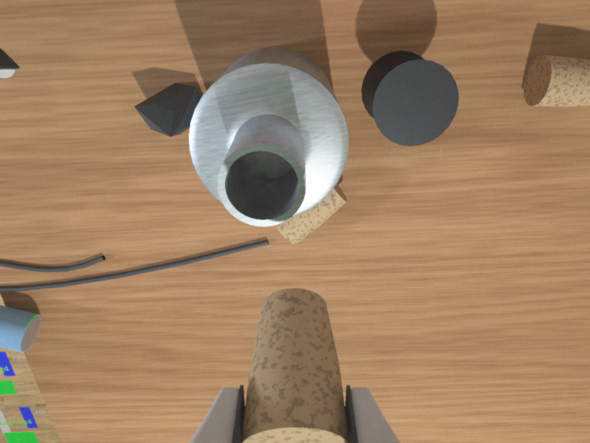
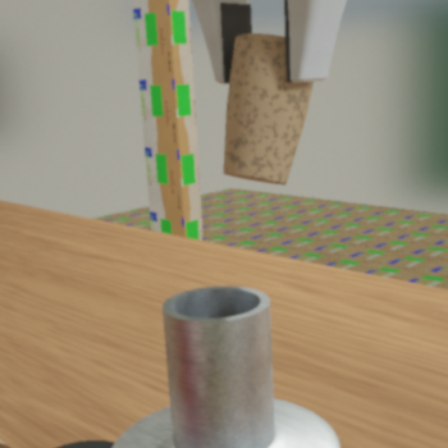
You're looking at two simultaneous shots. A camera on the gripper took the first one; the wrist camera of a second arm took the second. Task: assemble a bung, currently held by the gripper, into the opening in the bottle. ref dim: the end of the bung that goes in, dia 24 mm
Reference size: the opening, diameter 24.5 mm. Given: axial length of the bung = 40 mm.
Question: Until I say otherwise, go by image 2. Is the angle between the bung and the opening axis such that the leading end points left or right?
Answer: left
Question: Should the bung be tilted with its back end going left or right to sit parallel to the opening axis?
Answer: left
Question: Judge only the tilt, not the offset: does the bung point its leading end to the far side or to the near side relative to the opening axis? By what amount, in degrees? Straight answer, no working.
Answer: near side, 12°
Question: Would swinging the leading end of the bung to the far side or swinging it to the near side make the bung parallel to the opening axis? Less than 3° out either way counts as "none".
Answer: far side
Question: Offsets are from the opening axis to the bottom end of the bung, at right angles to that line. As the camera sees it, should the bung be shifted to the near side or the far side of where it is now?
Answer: the near side
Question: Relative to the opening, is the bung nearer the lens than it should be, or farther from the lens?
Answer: Farther
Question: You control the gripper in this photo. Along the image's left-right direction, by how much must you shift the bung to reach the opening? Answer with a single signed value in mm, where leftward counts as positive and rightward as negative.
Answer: +13 mm
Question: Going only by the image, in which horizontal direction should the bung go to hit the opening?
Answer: Leftward
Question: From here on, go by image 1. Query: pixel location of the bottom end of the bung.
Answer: (294, 308)
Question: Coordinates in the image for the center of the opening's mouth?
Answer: (261, 186)
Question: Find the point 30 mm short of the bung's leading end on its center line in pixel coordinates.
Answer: (294, 407)
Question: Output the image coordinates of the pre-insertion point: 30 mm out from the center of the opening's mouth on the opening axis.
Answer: (254, 227)
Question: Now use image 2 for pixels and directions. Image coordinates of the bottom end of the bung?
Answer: (254, 179)
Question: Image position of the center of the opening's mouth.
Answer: (216, 302)
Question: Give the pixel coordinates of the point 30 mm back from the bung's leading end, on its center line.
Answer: (271, 79)
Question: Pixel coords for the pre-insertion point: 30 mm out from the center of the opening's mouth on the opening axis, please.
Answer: (210, 194)
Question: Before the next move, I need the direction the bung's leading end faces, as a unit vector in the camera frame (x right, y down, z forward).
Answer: [-0.17, 0.98, 0.04]
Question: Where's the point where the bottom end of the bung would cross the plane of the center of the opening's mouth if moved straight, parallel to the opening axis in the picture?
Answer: (258, 272)
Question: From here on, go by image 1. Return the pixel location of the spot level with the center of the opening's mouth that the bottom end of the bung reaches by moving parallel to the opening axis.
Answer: (294, 257)
